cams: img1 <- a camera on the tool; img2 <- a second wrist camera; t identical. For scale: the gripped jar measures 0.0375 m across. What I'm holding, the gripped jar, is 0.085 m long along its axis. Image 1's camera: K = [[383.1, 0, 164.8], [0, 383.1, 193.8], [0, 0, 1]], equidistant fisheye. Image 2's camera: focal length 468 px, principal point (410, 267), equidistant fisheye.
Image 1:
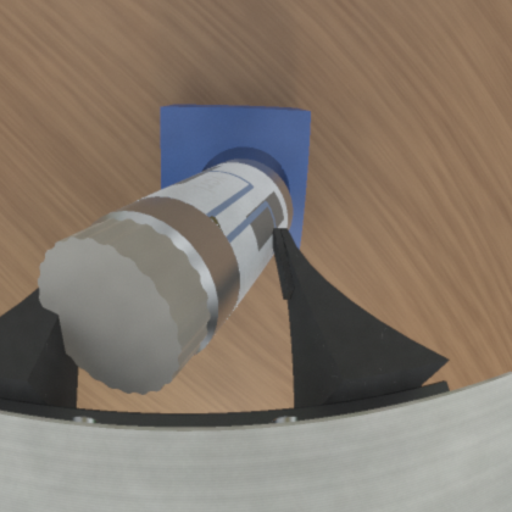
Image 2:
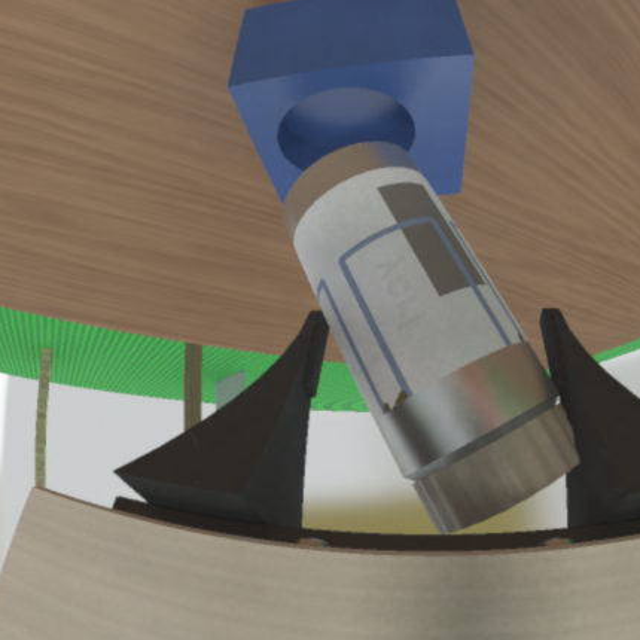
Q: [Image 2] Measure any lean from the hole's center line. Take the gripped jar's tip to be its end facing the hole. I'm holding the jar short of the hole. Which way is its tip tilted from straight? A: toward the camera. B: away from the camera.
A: B
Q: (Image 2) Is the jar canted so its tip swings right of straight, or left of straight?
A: Left
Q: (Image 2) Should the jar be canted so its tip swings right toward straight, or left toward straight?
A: Right
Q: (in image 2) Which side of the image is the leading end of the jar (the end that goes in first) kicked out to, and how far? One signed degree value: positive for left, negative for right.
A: 20°
